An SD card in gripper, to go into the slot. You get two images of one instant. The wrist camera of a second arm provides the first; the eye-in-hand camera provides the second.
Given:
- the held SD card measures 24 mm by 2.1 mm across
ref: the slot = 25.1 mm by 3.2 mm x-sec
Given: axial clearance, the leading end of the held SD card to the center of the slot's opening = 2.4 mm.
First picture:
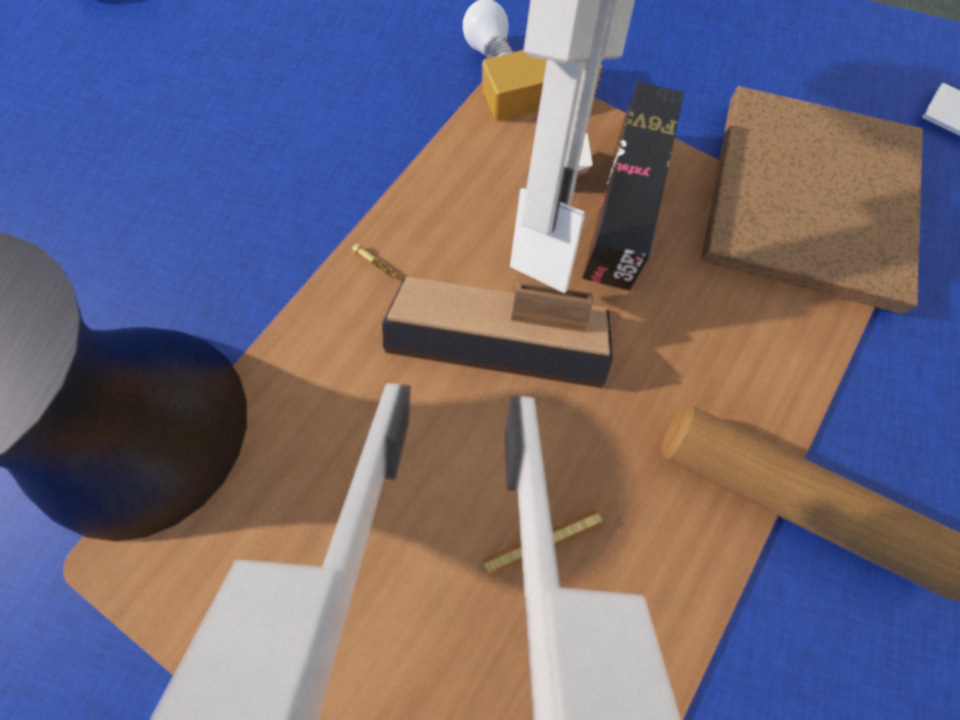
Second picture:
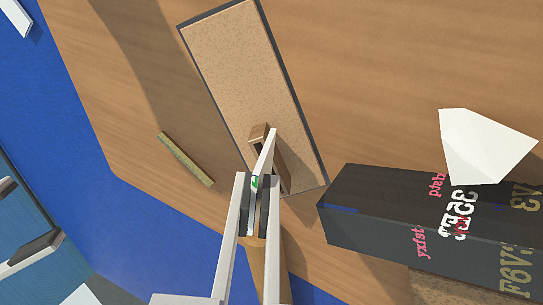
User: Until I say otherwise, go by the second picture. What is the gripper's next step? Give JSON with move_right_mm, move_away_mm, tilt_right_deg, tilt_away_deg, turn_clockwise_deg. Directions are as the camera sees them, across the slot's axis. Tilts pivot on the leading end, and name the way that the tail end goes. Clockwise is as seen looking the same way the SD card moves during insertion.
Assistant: {"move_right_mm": 0.4, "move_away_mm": 7.6, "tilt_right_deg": 5, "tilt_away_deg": -3, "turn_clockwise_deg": -28}
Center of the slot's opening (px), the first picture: (554, 291)
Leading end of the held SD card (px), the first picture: (538, 278)
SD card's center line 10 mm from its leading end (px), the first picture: (542, 255)
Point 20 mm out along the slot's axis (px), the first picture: (565, 243)
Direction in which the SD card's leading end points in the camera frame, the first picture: [-0.07, 0.70, 0.71]
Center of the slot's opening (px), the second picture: (269, 169)
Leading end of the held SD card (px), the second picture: (270, 155)
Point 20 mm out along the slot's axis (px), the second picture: (264, 198)
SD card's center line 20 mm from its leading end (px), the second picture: (260, 185)
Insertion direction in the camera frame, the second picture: [0.08, -0.47, 0.88]
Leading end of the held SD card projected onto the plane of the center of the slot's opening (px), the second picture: (271, 152)
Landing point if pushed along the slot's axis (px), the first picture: (537, 283)
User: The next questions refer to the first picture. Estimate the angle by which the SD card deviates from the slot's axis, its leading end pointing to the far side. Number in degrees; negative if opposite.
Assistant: 5.7
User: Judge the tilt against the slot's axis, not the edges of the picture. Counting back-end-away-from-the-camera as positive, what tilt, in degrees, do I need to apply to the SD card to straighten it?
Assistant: 5.7 degrees
